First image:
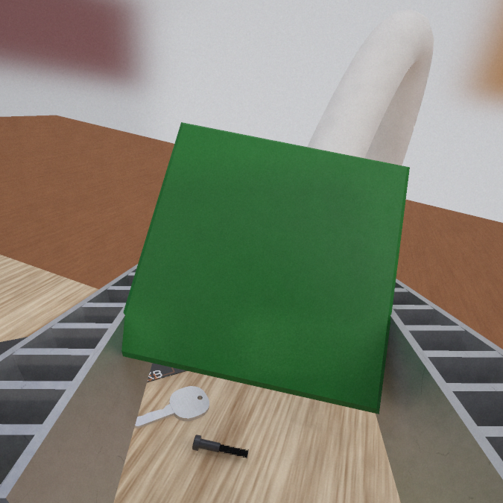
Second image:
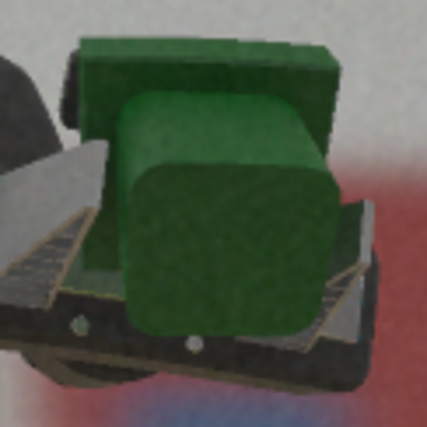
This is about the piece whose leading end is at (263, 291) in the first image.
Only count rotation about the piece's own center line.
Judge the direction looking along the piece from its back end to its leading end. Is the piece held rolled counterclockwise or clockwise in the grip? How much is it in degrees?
clockwise, 11.9°
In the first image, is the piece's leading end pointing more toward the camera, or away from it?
away
